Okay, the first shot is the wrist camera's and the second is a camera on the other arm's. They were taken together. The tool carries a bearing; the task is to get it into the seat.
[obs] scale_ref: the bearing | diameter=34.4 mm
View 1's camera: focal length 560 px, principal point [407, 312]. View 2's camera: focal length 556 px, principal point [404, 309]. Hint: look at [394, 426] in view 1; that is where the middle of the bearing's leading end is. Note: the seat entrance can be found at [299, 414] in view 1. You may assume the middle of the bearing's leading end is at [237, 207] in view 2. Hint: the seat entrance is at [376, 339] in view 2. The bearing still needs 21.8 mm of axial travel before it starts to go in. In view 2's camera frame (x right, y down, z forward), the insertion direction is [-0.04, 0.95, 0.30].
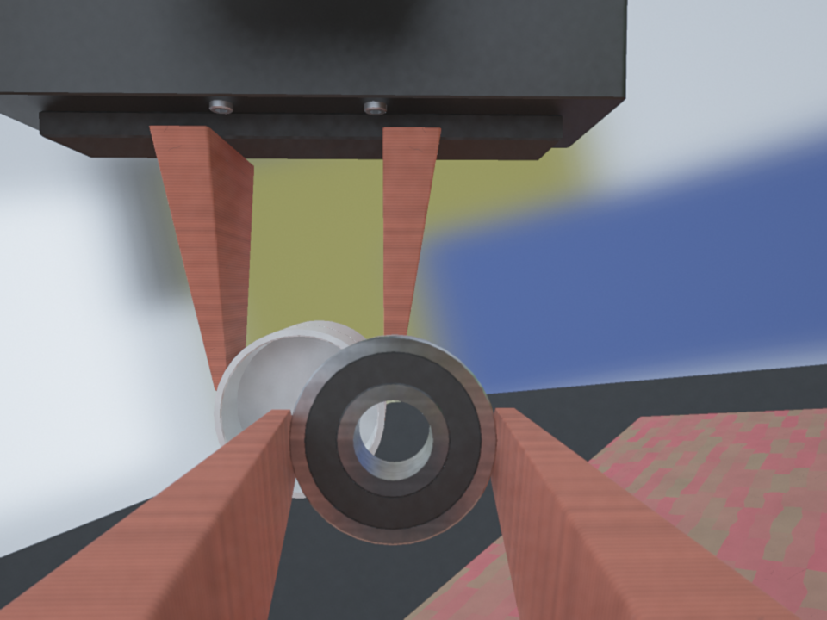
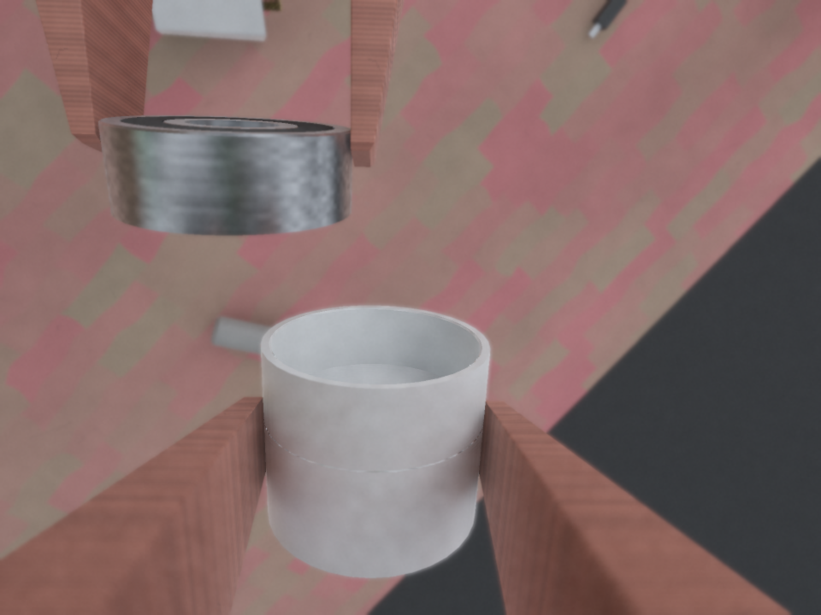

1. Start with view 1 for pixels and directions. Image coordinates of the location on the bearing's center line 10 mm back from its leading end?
[393, 437]
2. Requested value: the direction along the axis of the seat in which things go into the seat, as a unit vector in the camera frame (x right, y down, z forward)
[-0.02, -0.05, 1.00]
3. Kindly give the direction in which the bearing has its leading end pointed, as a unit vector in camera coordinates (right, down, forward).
[0.00, 0.02, 1.00]
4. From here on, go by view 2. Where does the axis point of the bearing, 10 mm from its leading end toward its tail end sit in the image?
[233, 138]
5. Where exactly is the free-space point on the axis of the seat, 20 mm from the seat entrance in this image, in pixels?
[379, 221]
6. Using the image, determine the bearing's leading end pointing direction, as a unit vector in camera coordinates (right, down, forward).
[-0.05, 0.93, 0.37]
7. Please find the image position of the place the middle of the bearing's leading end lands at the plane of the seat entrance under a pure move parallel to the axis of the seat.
[244, 341]
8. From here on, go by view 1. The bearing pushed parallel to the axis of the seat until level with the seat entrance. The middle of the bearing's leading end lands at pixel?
[395, 402]
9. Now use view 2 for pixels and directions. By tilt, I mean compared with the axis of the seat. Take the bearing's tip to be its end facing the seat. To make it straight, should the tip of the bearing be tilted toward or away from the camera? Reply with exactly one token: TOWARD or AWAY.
TOWARD
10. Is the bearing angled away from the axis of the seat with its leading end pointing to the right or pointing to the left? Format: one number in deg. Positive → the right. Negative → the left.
0
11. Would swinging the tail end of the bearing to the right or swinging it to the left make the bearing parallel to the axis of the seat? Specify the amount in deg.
0°
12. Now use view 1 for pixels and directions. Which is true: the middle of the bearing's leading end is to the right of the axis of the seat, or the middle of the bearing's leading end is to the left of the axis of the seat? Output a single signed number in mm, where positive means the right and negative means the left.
21.6
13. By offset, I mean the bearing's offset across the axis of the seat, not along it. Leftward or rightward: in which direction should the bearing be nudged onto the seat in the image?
Leftward
